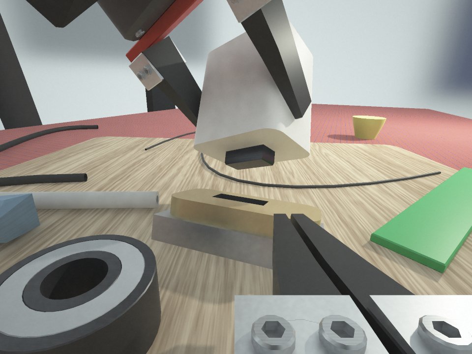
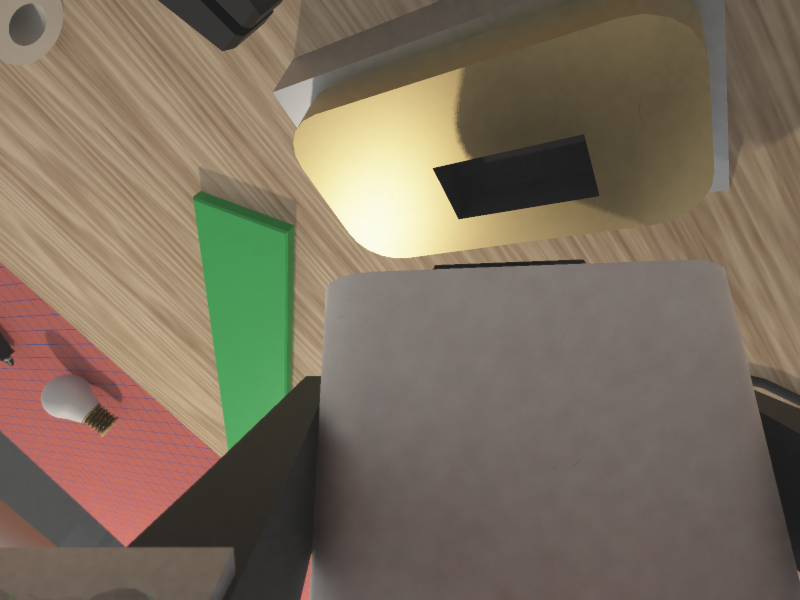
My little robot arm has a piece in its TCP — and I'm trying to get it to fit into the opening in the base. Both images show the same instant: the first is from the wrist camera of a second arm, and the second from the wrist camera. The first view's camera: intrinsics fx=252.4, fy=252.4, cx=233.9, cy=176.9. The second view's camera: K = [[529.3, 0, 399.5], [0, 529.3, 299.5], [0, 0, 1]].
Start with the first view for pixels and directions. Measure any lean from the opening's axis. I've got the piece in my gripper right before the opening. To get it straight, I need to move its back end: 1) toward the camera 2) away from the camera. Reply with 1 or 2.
1

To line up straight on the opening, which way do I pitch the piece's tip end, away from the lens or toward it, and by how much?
Away from the lens, 20°

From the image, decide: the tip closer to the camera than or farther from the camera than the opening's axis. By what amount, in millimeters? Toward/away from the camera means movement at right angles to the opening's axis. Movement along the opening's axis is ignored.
4.9 mm farther

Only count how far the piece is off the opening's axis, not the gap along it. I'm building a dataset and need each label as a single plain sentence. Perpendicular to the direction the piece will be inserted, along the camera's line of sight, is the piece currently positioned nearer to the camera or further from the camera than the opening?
It is positioned further from the camera.

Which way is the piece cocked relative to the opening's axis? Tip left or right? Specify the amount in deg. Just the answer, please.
1° right

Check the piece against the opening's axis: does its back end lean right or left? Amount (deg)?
1° left

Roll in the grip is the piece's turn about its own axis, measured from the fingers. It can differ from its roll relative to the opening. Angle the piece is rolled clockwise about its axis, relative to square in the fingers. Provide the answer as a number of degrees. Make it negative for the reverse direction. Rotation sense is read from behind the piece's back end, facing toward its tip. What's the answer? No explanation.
-5

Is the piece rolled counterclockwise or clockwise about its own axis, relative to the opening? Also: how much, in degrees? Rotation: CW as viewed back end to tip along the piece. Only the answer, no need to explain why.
23° clockwise

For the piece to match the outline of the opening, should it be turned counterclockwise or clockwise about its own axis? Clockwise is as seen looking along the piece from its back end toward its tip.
counterclockwise

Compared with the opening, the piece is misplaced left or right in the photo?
Right

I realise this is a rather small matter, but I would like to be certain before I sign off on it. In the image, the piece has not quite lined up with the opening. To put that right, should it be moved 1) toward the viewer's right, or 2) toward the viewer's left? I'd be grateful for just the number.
2
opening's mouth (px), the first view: (240, 199)
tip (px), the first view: (248, 165)
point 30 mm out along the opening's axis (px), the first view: (246, 144)
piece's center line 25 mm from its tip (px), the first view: (252, 124)
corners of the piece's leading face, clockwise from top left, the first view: (225, 164), (261, 159), (272, 165), (237, 169)
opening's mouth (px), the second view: (514, 181)
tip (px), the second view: (505, 275)
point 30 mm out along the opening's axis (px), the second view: (490, 307)
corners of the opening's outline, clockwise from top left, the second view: (432, 168), (584, 134), (599, 196), (458, 219)
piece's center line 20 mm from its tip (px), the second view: (513, 386)
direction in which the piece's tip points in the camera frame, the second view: [0.00, -0.93, 0.36]
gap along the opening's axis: 18.8 mm
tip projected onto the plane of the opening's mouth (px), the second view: (518, 202)
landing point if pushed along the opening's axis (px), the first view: (244, 198)
